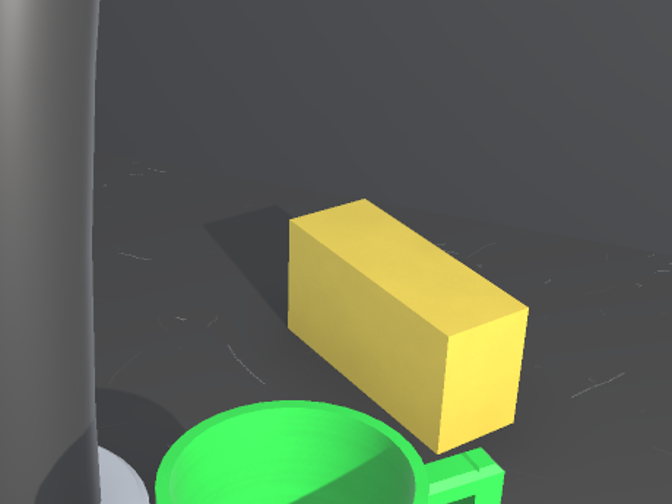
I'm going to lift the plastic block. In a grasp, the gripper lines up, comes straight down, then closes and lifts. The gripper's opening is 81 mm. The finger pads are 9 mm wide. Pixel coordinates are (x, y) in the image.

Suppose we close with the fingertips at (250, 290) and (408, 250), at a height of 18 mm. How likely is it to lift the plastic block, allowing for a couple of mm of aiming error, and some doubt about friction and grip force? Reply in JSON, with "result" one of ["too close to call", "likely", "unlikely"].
{"result": "too close to call"}
